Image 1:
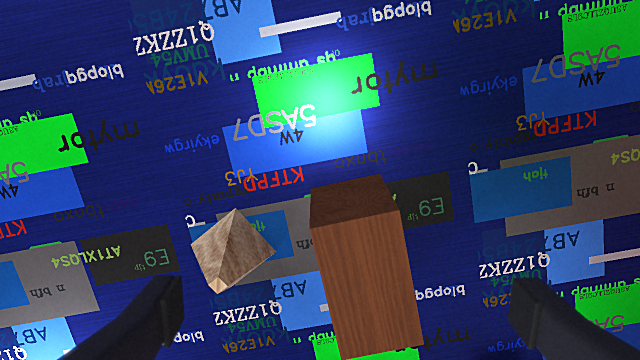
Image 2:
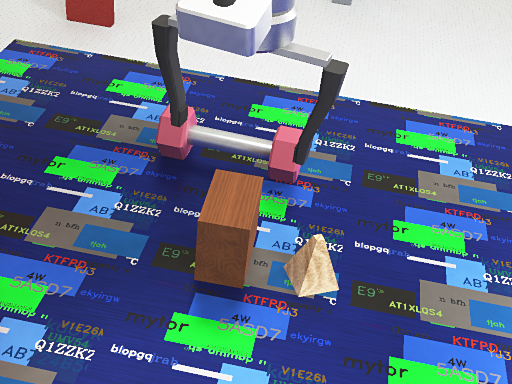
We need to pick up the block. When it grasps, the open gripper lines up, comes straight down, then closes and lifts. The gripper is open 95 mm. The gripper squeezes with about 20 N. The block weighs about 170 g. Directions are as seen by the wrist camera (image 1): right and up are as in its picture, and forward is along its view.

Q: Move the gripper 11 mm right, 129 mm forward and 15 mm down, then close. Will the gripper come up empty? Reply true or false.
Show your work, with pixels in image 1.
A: Open fingertips: (270, 264) and (435, 266)
Their height above the table: 56 mm
Way in: clear.
The fingers overlap it by 18 mm from their tips.
Width at the pads: 51 mm
Once gripped, the pads press on it about 10° from head-on.
Weight: about 170 g
Center of mass: (362, 259), 6 mm horizontally from the middle of where it's gripped
The pads can hold that.
Answer: false
